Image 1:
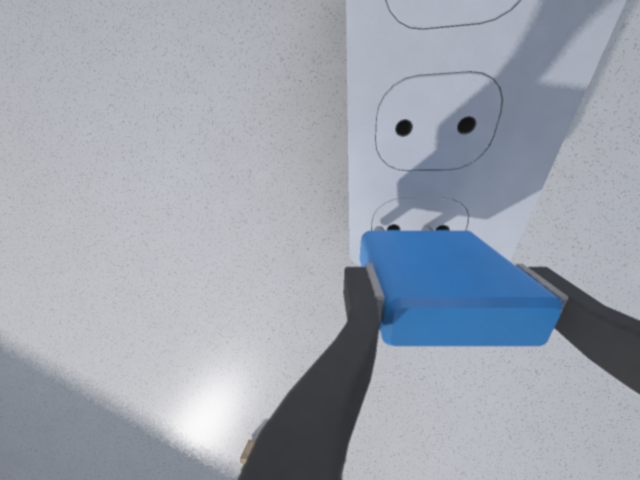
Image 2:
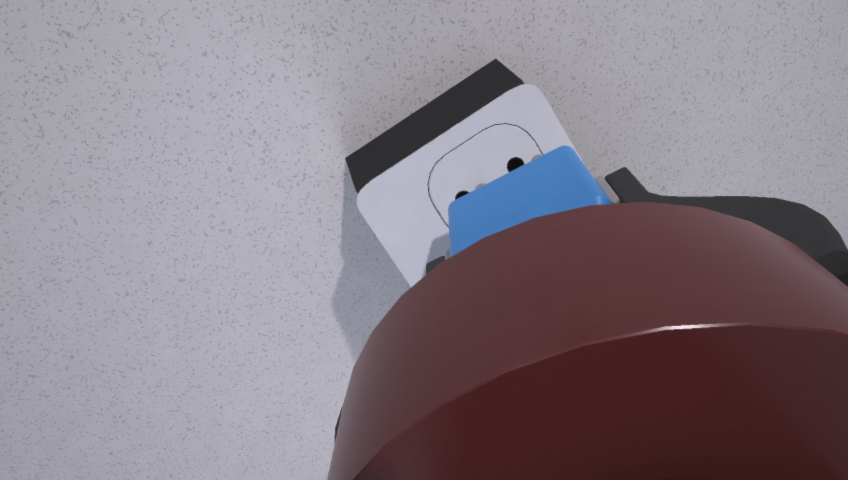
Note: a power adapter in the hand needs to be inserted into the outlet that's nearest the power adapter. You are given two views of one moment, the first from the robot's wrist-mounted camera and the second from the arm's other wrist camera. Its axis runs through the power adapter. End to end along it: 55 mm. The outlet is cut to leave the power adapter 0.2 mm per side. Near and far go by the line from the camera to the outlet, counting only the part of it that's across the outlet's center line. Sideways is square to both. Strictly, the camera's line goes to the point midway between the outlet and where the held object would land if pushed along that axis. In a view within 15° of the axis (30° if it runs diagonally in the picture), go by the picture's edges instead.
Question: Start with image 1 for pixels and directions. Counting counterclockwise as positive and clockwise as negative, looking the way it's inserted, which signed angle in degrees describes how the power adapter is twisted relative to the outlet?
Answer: -4°
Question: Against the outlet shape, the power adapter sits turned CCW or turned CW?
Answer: CW
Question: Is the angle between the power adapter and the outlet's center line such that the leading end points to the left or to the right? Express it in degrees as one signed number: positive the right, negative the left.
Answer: -12
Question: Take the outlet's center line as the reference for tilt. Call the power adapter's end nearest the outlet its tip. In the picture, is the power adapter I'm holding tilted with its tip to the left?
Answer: Yes
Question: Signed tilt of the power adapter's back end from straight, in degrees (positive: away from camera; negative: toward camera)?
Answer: -9°
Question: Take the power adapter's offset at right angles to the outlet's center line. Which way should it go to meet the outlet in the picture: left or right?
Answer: Right
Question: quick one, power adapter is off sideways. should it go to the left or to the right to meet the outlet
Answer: to the right
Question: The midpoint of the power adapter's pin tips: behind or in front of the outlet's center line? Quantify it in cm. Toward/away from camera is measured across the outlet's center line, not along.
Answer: 0.27 cm in front
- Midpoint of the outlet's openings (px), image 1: [417, 230]
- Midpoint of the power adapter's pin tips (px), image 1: [402, 230]
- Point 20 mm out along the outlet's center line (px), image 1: [425, 262]
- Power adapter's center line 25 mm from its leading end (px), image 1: [424, 260]
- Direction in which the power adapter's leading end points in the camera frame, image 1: [0.00, -0.41, 0.91]
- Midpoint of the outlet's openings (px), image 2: [489, 182]
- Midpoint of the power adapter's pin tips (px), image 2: [509, 175]
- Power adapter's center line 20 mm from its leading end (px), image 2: [517, 199]
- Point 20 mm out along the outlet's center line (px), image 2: [497, 189]
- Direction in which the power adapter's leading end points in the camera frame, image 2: [0.00, -0.44, 0.90]
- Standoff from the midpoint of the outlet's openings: 0.19 cm
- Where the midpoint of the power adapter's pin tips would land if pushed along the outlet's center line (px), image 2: [508, 174]
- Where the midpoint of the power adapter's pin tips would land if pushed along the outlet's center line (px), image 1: [401, 227]
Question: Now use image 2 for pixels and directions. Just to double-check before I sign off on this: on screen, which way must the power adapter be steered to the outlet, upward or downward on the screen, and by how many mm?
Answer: Downward, 2.5 mm
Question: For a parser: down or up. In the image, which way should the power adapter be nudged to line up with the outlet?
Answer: down
